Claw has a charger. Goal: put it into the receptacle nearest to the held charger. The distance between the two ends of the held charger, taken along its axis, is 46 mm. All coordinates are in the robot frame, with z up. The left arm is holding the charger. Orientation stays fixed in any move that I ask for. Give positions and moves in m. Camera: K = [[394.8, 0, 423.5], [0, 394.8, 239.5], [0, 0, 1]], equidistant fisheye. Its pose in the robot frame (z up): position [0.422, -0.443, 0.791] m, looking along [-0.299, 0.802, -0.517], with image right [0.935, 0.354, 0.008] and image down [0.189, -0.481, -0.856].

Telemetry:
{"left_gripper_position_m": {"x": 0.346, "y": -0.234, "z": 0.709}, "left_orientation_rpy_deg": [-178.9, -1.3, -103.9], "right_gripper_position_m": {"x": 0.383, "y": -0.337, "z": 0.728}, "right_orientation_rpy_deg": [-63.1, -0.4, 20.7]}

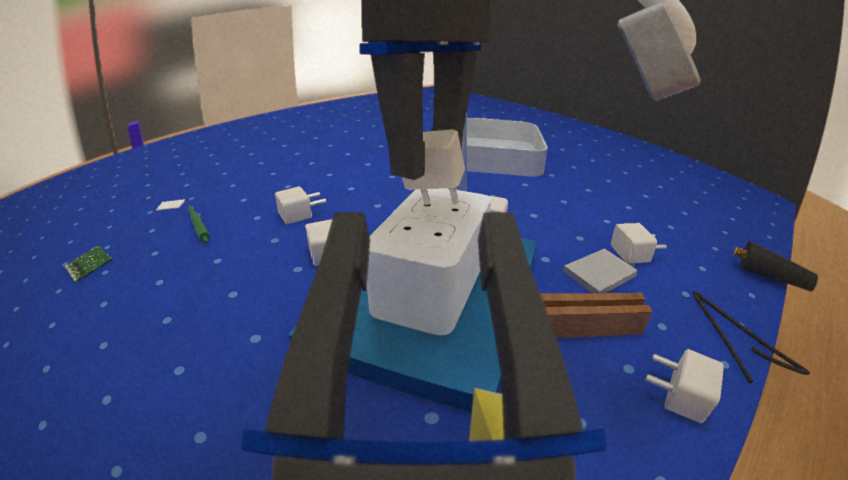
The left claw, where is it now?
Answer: {"x": 0.346, "y": -0.234, "z": 0.709}
